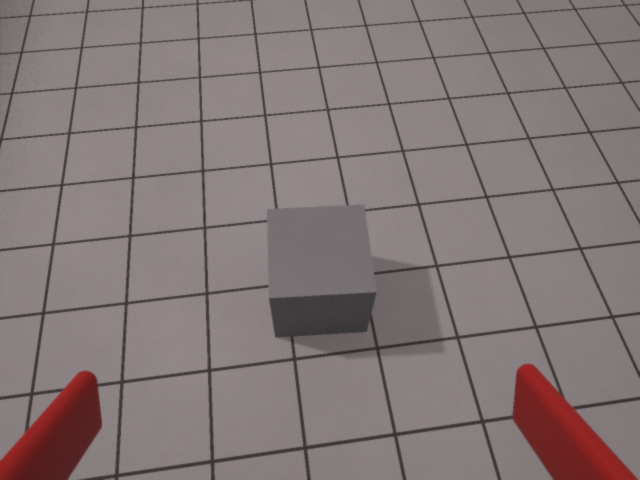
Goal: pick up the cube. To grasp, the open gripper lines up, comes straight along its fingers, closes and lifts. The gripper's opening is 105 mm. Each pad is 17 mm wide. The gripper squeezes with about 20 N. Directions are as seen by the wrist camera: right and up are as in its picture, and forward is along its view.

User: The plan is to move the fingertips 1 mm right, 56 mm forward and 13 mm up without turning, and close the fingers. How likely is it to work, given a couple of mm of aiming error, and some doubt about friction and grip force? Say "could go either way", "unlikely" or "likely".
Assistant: unlikely

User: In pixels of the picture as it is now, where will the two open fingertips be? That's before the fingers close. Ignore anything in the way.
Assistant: [168, 316] and [457, 313]

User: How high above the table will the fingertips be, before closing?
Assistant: 44 mm
